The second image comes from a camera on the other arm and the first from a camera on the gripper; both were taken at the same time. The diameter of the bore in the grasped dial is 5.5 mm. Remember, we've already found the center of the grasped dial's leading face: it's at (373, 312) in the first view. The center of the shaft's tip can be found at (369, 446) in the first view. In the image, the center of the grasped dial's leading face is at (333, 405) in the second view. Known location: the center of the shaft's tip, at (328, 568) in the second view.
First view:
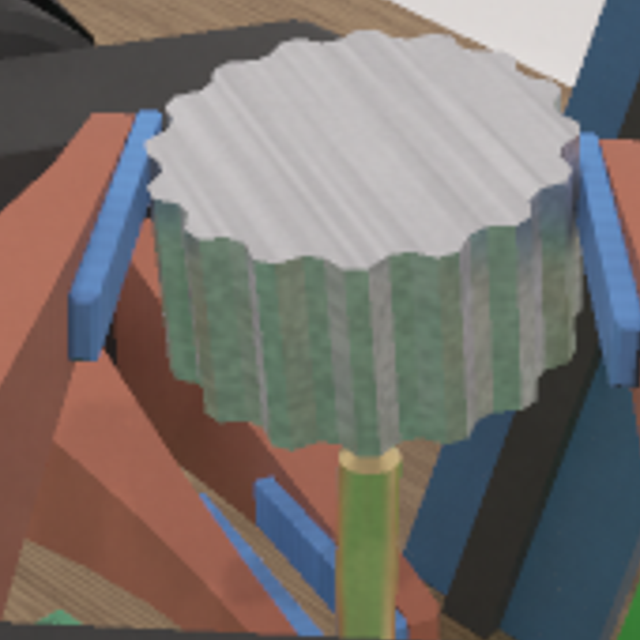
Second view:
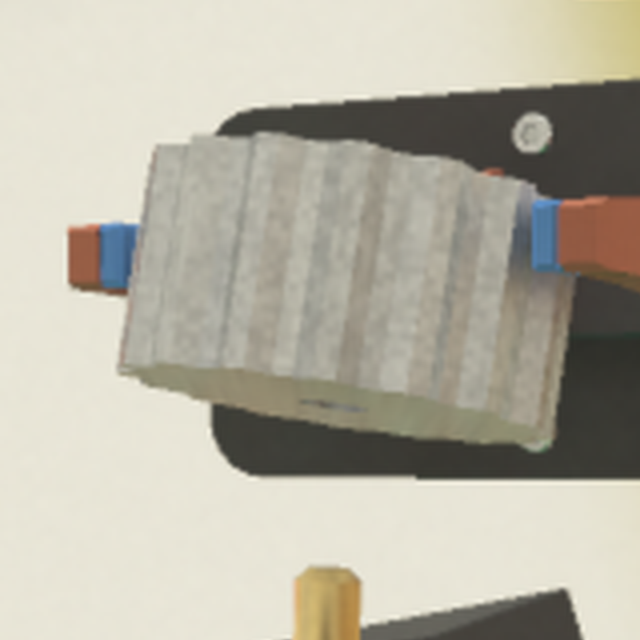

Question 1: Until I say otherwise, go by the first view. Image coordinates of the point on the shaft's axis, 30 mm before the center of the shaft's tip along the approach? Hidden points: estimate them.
(378, 114)
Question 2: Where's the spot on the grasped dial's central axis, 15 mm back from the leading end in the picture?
(362, 156)
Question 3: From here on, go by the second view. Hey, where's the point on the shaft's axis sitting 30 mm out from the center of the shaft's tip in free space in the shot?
(338, 178)
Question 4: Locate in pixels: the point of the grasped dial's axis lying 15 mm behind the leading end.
(362, 215)
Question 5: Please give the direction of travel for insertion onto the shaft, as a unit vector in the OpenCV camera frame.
[-0.03, 1.00, 0.05]
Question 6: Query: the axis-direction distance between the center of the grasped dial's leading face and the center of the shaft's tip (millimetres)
13 mm
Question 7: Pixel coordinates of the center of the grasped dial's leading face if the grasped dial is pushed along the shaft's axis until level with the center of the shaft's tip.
(329, 567)
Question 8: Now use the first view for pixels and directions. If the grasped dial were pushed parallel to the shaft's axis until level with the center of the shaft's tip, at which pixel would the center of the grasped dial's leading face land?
(369, 447)
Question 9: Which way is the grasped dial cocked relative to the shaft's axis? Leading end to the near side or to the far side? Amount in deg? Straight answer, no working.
Far side, 8.0°
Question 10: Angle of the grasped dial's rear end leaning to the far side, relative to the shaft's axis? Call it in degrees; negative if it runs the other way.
-8.0
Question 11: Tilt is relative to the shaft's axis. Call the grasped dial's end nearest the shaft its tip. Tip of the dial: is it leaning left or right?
Right.
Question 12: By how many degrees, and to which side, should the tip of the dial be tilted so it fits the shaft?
4.5° to the left
